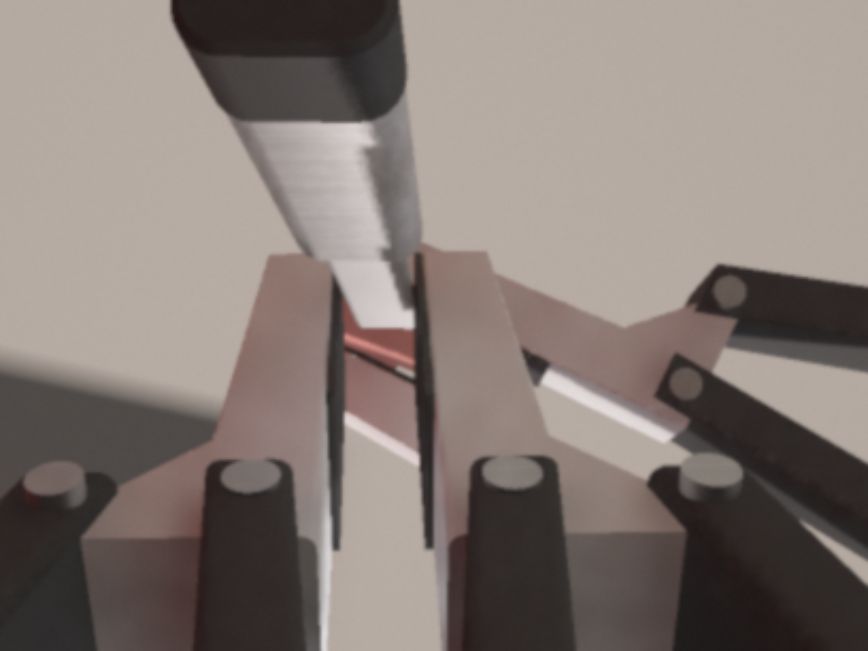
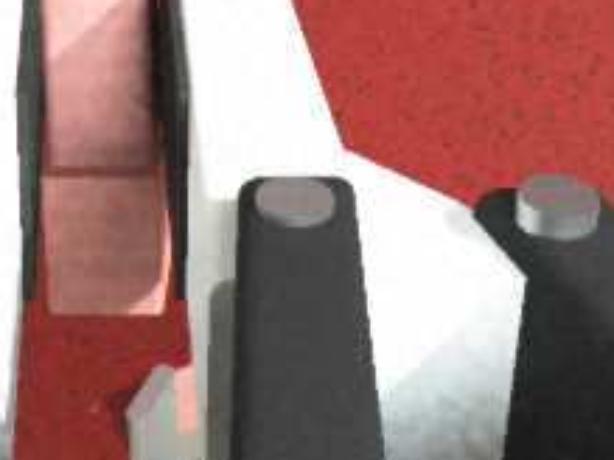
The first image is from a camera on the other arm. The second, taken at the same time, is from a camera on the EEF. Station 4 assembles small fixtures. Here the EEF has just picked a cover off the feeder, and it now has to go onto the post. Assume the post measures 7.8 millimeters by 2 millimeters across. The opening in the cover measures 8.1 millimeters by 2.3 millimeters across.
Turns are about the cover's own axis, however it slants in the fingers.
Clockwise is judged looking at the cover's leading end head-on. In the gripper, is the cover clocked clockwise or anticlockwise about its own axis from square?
anticlockwise
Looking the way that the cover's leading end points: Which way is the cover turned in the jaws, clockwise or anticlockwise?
clockwise
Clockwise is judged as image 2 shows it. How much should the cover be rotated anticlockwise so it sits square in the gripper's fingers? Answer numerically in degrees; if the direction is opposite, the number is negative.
+7
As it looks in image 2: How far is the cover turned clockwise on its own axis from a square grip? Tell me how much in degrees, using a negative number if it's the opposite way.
+7
